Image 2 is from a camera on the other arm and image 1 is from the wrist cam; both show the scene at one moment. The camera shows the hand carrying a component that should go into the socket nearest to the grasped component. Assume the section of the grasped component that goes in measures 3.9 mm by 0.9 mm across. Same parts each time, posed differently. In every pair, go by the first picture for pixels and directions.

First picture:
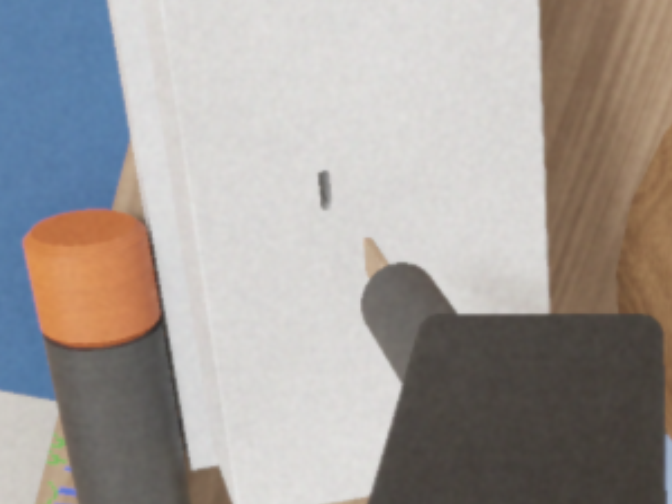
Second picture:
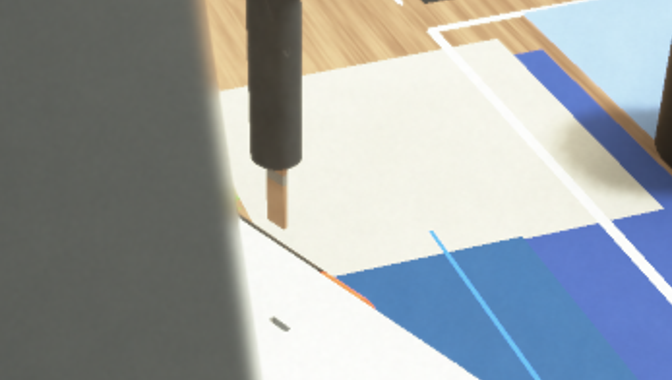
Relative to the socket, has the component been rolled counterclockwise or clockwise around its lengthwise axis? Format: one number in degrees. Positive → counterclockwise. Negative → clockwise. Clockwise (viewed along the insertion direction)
0

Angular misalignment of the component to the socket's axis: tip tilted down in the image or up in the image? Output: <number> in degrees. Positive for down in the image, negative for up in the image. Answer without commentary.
0

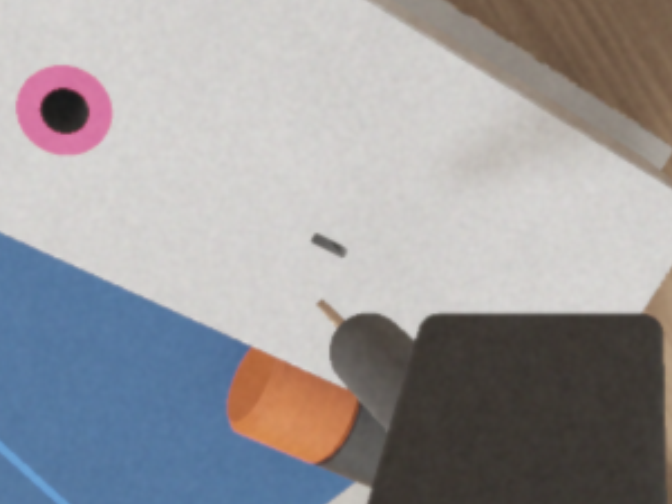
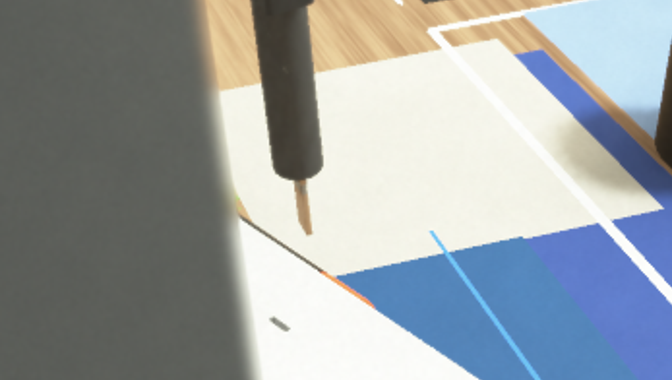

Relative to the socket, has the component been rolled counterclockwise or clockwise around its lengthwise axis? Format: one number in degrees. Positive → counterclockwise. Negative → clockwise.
-22

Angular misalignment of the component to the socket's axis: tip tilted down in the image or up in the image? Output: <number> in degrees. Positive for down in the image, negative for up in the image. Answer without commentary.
+5

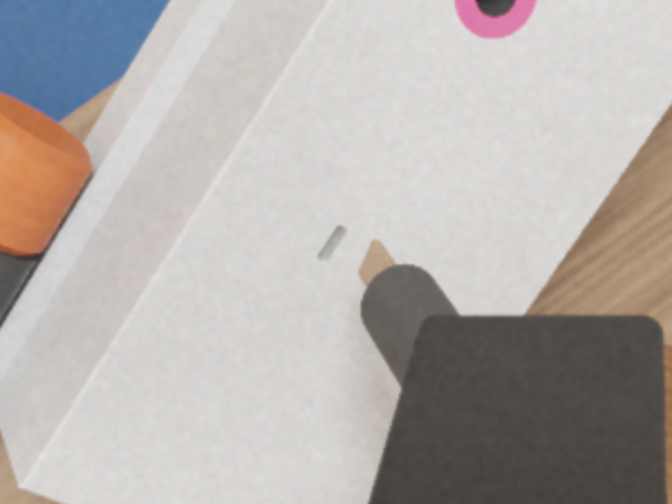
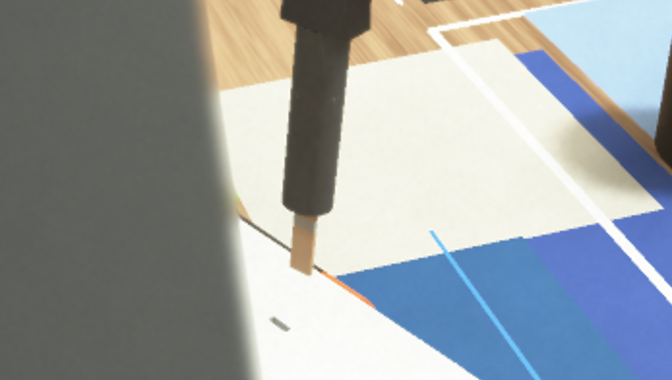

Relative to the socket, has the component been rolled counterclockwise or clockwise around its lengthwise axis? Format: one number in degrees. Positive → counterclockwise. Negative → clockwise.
+10

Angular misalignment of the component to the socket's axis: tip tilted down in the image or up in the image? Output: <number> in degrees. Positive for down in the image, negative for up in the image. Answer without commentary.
+4

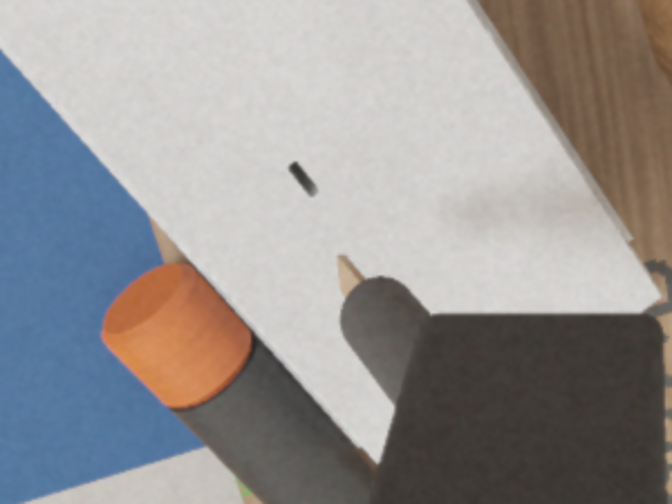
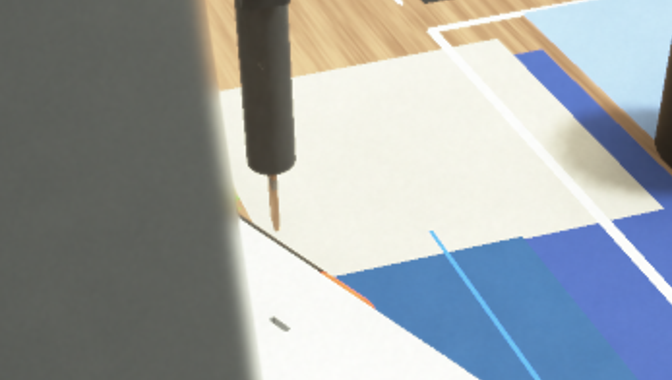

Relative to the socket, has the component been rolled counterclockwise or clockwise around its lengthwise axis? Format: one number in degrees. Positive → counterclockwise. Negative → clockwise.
-31

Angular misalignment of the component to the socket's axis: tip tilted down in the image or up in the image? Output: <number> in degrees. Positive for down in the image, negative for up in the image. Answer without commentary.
+2

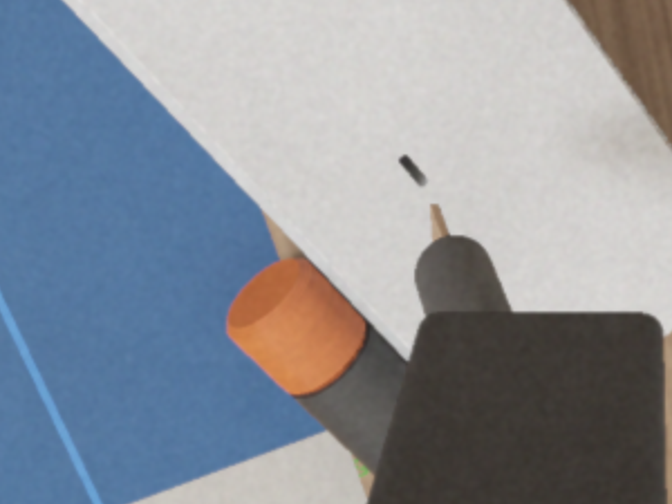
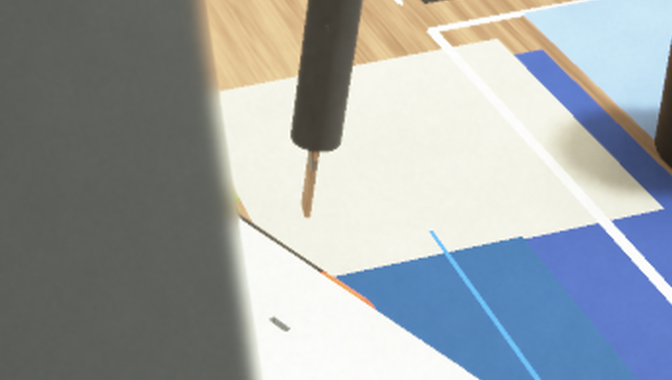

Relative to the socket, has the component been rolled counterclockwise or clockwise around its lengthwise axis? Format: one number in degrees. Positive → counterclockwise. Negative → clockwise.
-35

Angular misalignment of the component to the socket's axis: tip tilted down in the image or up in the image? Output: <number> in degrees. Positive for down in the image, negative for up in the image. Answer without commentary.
-3

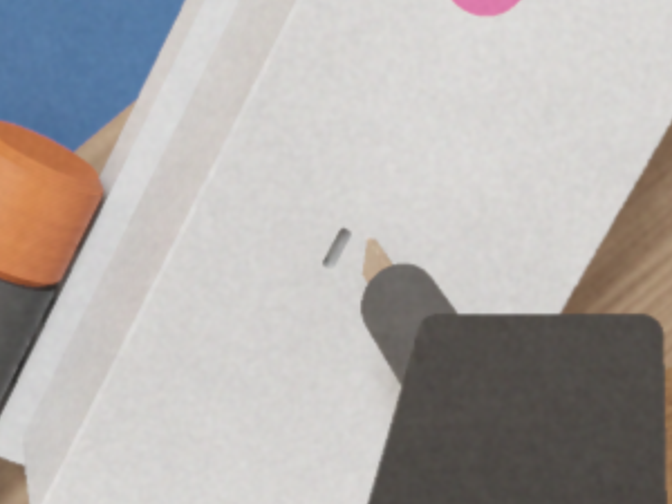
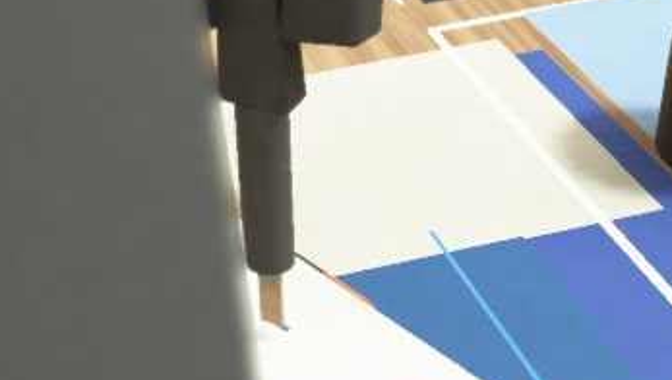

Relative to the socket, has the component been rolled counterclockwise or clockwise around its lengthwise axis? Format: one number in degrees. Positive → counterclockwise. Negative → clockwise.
+21

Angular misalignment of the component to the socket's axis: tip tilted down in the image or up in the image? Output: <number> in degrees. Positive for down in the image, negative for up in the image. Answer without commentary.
-1
